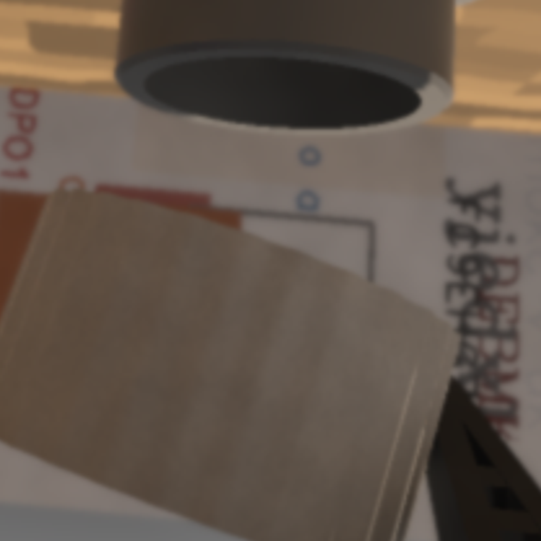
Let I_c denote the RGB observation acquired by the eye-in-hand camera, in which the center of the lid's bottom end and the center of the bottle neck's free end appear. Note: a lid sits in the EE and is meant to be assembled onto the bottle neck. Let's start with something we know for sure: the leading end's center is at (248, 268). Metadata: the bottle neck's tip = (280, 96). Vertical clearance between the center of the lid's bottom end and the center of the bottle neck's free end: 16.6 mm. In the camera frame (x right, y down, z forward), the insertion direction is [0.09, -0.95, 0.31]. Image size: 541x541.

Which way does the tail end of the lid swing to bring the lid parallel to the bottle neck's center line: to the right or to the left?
right
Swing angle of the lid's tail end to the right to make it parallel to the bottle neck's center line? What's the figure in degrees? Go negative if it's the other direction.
15
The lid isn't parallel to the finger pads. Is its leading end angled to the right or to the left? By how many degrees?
right, 15°
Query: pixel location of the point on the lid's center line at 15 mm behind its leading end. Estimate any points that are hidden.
(195, 429)
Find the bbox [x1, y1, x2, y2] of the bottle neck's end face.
[120, 49, 446, 134]
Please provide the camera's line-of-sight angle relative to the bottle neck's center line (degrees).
75°
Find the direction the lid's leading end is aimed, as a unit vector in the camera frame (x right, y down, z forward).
[0.34, -0.90, 0.29]
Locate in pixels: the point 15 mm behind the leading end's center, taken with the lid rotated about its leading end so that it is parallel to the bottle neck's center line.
(237, 439)
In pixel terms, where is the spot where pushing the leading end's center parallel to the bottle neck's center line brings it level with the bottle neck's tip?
(260, 94)
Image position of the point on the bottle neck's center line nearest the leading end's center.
(270, 270)
